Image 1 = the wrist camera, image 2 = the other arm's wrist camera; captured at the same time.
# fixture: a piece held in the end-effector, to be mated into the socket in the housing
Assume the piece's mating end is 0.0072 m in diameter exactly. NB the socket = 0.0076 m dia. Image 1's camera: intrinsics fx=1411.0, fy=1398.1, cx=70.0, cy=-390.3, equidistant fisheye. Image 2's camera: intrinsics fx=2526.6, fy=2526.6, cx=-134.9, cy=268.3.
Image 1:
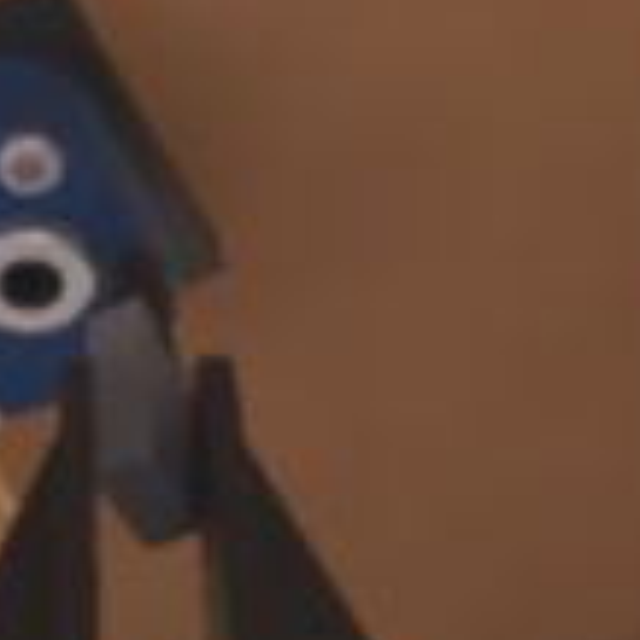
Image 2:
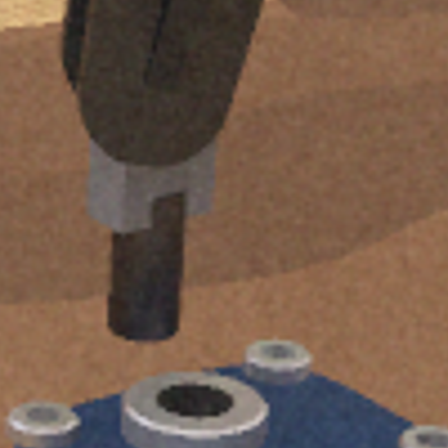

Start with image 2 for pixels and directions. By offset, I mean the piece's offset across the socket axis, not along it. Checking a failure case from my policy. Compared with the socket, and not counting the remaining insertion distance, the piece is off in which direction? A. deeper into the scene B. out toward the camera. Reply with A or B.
A
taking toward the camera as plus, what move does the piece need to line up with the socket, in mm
+10 mm
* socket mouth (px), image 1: (30, 285)
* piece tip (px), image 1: (133, 274)
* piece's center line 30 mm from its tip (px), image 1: (146, 462)
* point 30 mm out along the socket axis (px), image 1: (33, 470)
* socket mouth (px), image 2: (194, 400)
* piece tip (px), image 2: (143, 327)
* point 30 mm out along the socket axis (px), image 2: (212, 105)
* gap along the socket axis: 3 mm
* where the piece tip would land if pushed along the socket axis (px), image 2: (141, 354)
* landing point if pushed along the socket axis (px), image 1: (131, 258)
